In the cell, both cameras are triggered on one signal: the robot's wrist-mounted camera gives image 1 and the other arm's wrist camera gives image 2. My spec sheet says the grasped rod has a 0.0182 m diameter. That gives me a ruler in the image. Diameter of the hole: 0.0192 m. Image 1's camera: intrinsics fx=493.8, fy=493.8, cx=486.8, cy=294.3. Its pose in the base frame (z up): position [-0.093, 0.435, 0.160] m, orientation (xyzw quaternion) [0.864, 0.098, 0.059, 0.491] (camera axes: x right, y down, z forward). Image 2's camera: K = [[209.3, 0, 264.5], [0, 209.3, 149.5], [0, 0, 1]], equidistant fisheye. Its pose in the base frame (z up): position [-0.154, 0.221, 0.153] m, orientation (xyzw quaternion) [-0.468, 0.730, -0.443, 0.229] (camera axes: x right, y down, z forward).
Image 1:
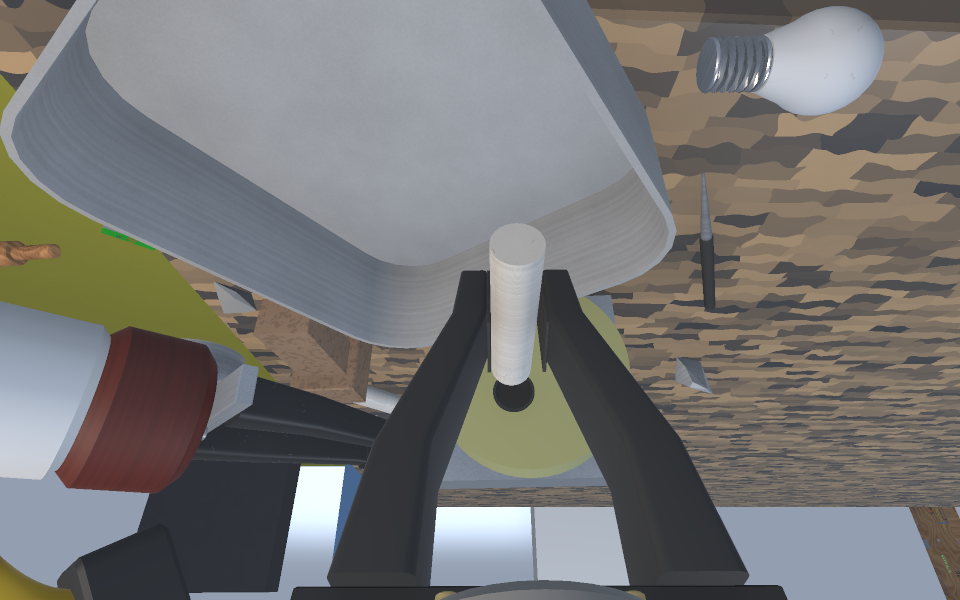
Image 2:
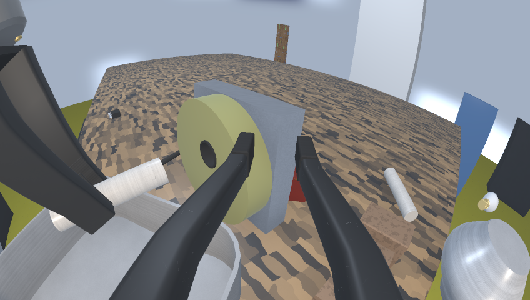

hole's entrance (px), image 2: (207, 154)
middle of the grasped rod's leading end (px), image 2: (163, 169)
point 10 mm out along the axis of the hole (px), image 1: (513, 384)
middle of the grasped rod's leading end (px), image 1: (511, 367)
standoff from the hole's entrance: 35.9 mm
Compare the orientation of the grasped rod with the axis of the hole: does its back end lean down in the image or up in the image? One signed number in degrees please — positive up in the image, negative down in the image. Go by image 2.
-2
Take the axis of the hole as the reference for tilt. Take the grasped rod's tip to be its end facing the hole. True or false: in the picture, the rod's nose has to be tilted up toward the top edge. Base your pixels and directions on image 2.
False
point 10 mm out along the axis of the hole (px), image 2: (195, 159)
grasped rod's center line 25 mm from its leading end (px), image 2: (130, 184)
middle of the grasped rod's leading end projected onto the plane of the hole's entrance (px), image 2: (207, 153)
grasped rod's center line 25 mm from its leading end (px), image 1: (512, 340)
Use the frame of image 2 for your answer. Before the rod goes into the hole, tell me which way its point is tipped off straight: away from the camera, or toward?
Toward
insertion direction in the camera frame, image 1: [0.08, 0.51, 0.86]
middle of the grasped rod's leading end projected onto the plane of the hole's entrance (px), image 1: (513, 393)
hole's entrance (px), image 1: (513, 390)
